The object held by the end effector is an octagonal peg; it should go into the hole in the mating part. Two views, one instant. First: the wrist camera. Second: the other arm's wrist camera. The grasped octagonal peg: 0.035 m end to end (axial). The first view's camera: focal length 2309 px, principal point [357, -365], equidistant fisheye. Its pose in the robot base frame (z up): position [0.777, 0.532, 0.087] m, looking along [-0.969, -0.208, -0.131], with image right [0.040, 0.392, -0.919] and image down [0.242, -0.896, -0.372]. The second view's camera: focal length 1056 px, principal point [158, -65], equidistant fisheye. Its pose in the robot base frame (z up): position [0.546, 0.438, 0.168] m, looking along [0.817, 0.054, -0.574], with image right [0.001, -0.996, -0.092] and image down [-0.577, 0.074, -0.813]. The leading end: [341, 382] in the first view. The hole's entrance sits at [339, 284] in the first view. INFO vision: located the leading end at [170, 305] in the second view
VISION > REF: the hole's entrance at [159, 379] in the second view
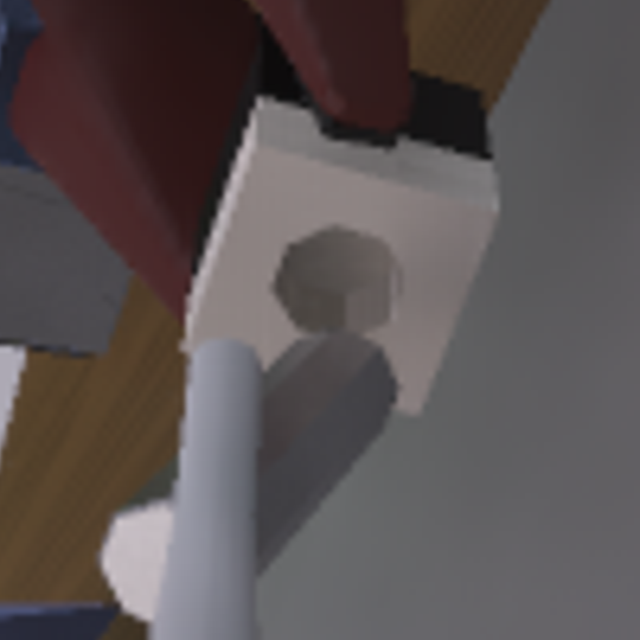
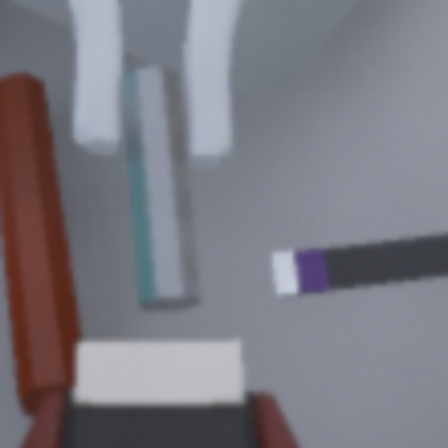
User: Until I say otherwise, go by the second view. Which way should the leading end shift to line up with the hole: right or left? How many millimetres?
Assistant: 1.5 mm left
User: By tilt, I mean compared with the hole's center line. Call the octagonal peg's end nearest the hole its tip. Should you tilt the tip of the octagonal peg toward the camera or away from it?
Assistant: toward
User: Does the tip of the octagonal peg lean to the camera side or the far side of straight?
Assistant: It leans to the far side, by 21°.
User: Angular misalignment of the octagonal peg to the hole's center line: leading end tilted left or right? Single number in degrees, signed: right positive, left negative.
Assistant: 5
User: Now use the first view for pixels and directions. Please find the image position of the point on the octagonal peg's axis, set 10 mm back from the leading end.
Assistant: [298, 429]
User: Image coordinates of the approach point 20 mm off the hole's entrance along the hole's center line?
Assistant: [340, 420]
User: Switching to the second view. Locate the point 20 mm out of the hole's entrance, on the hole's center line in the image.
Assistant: [159, 257]
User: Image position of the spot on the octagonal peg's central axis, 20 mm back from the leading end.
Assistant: [157, 171]
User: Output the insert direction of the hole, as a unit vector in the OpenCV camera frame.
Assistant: [0.00, 0.60, -0.80]
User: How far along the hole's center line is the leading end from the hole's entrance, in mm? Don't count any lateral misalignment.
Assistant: 12.2 mm
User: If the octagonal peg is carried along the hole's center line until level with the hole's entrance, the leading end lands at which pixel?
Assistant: [171, 382]
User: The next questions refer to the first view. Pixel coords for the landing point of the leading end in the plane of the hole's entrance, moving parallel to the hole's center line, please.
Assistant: [340, 302]
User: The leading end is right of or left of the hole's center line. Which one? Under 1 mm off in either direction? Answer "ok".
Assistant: ok
